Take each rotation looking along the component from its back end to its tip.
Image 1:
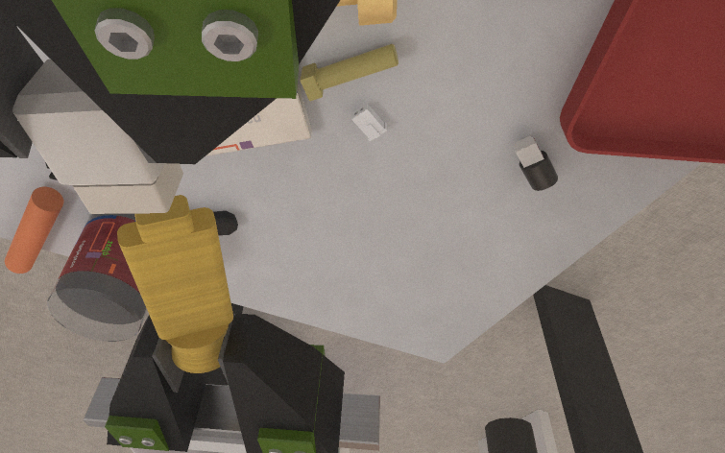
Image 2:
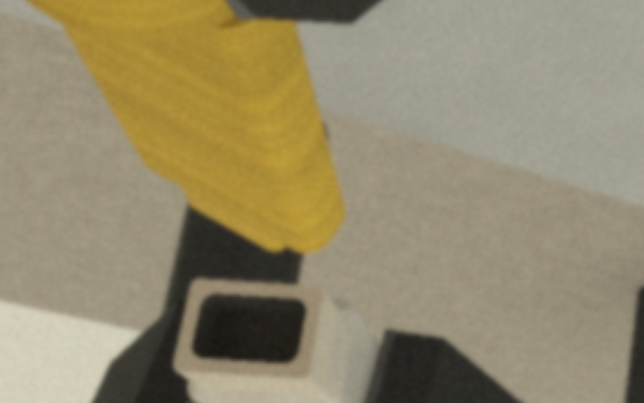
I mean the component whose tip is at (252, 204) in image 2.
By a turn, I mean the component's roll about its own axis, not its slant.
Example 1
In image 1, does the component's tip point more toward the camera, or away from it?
Toward

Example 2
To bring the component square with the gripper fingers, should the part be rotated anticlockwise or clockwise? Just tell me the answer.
Anticlockwise

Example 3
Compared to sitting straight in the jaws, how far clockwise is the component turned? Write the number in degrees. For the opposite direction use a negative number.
+23.9
